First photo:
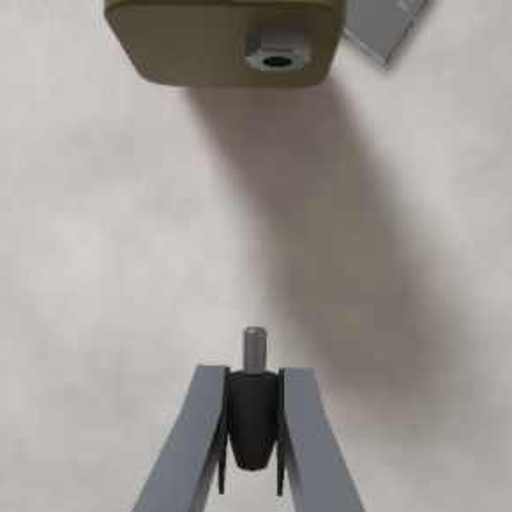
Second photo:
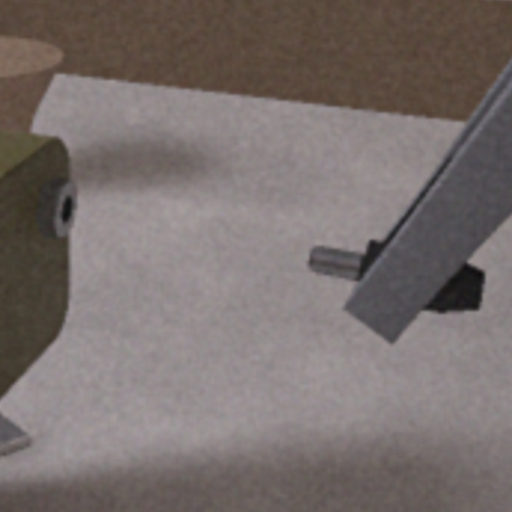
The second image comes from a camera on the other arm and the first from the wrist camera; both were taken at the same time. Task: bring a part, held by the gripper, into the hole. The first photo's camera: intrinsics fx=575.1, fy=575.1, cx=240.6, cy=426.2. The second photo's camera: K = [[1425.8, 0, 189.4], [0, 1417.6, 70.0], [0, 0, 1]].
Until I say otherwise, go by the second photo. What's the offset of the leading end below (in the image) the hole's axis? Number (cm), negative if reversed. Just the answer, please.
0.3

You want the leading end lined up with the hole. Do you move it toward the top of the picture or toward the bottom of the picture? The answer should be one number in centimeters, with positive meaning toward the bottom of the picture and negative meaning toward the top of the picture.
-0.3

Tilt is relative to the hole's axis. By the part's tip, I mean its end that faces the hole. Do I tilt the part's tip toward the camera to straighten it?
No.

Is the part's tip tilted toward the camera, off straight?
Yes.

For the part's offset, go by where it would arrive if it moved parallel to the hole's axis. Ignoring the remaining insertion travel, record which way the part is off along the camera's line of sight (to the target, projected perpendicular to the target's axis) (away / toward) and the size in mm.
Toward, 2 mm

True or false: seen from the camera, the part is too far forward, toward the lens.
True
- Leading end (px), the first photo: (255, 327)
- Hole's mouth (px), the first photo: (277, 61)
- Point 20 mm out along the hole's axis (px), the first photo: (273, 169)
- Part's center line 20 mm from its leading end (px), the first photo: (253, 411)
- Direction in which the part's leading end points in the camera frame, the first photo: [0.01, -0.95, -0.31]
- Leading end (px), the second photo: (310, 257)
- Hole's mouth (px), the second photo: (66, 209)
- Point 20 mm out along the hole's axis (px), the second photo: (157, 222)
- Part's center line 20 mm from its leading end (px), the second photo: (411, 277)
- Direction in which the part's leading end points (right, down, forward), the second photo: [-0.95, -0.15, 0.27]
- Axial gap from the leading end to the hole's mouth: 5.3 cm
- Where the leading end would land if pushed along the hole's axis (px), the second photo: (61, 221)
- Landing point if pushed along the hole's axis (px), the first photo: (263, 64)
